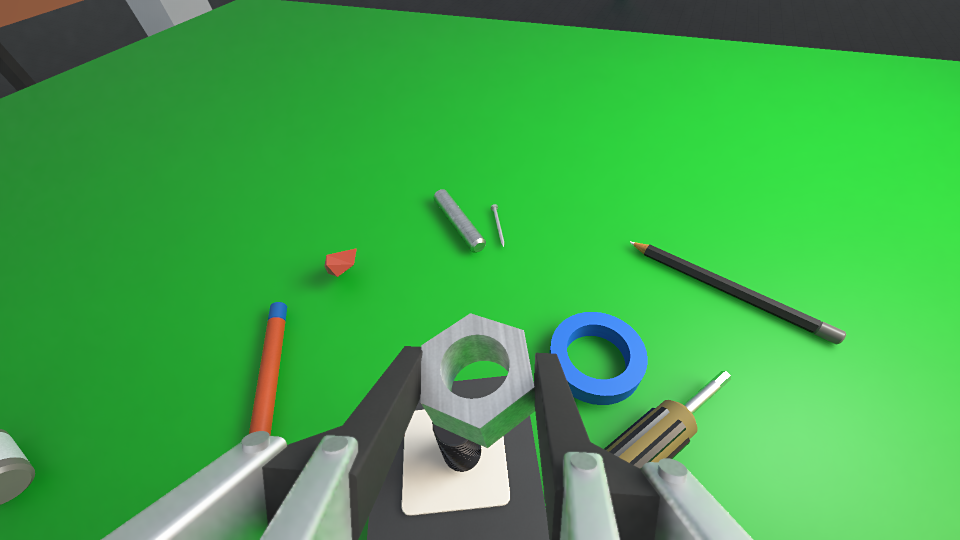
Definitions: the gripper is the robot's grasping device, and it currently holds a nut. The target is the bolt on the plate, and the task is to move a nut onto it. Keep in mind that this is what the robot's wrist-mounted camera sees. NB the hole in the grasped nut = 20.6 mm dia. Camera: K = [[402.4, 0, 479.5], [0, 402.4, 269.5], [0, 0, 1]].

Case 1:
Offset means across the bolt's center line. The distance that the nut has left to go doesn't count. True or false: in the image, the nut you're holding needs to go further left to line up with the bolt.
True
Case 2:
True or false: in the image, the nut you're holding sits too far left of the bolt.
False
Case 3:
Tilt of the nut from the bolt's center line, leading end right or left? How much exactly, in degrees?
Right, 5°
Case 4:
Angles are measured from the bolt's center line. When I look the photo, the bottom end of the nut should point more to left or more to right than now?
left
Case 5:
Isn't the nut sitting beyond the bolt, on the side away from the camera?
No
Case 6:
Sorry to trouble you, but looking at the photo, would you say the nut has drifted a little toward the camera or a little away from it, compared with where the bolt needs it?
toward
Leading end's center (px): [482, 389]
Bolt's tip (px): [454, 422]
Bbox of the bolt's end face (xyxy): [433, 402, 475, 444]
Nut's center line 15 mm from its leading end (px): [475, 368]
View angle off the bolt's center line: 21°
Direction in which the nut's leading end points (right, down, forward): [0.14, 0.65, 0.75]
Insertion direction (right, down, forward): [0.06, 0.65, 0.75]
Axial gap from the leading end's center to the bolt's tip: 50.5 mm
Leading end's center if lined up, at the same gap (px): [438, 367]
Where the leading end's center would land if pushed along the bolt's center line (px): [488, 441]
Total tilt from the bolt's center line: 5°
